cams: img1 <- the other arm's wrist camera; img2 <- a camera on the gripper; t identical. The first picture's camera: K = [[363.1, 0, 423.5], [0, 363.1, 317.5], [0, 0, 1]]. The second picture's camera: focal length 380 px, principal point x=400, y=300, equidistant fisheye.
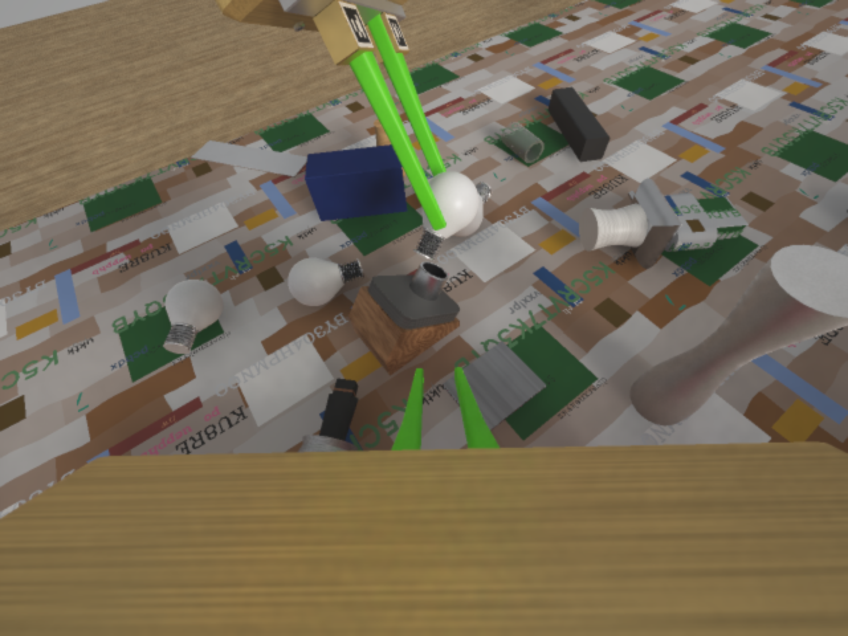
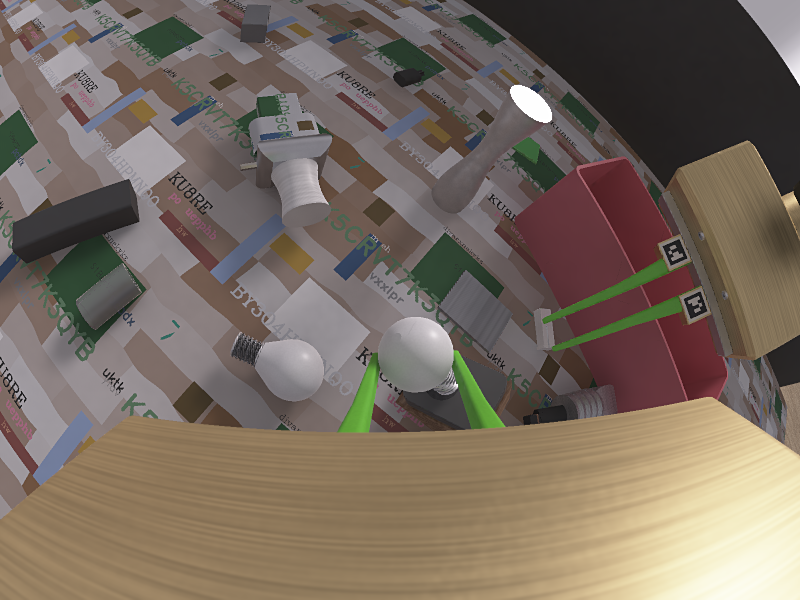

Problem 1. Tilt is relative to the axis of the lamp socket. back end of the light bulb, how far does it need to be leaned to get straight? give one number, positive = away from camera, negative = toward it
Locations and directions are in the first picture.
-21°
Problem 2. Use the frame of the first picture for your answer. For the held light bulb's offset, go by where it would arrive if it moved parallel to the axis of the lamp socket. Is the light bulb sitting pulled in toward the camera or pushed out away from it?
Pulled in toward the camera, 3.6 mm.
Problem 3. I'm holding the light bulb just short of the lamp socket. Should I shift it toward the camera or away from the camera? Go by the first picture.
I should shift it away from the camera.
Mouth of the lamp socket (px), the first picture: x=434, y=270
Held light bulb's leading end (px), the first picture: x=423, y=256
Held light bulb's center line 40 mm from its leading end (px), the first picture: x=456, y=188
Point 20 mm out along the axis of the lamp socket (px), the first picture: x=450, y=240
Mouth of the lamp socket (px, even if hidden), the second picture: x=439, y=371
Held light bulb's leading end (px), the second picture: x=448, y=382
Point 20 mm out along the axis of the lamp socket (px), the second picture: x=435, y=351
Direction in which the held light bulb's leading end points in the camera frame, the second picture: [0.51, 0.52, 0.69]
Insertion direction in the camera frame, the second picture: [0.18, 0.62, 0.76]
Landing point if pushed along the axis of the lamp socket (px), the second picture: x=448, y=387
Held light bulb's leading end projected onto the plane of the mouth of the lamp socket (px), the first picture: x=419, y=264
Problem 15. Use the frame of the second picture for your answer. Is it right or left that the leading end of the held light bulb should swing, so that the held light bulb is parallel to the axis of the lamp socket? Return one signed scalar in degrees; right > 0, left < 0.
-21
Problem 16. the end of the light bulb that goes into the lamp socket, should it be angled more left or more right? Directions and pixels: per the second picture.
left
